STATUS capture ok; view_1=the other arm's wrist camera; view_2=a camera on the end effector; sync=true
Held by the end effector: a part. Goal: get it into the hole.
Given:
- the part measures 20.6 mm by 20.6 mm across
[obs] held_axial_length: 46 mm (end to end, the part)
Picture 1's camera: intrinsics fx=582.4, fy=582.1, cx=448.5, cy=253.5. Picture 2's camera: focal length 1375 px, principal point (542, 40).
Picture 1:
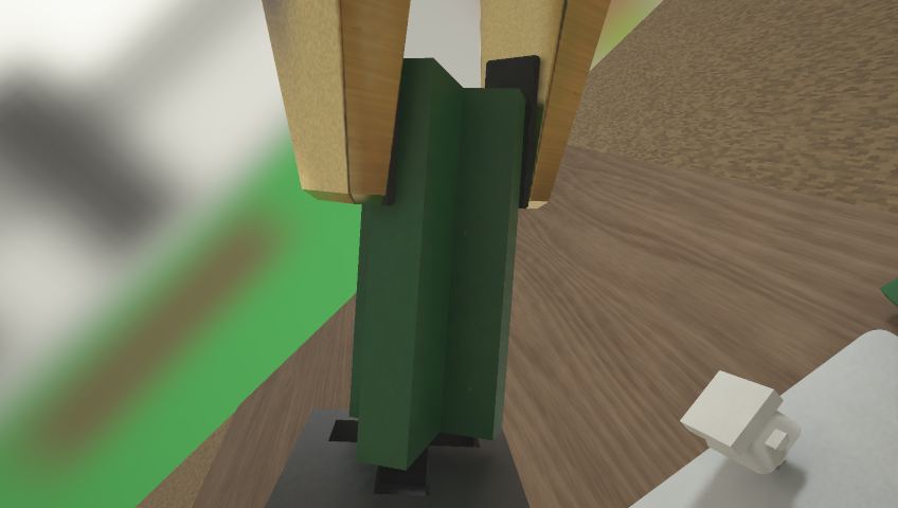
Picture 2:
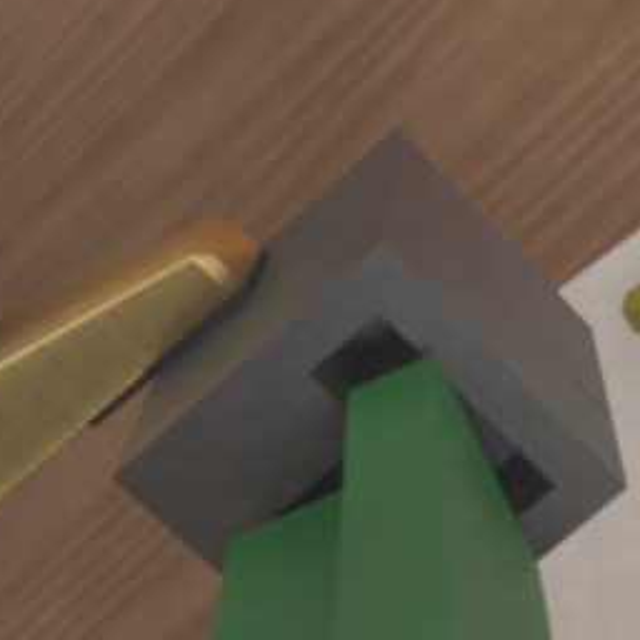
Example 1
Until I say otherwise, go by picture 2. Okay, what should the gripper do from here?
Swing the part's back end 2° to the left and 2° away from the viewer, pivoting on its leading end. Twist it 19° anticlockwise, as seen from its back end. Move the part 1.2 mm toward the viewer. Then slide it straight in.
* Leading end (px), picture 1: (410, 435)
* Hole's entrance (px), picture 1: (404, 453)
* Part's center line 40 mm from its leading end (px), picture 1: (431, 127)
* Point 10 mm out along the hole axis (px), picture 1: (408, 381)
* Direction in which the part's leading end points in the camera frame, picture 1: [-0.07, 1.00, 0.05]
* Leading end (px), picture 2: (368, 517)
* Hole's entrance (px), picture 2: (373, 482)
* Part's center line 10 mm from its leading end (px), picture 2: (366, 593)
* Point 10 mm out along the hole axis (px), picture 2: (365, 557)
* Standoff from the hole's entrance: 3.0 mm
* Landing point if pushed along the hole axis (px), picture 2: (370, 496)
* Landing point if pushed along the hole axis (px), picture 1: (409, 457)
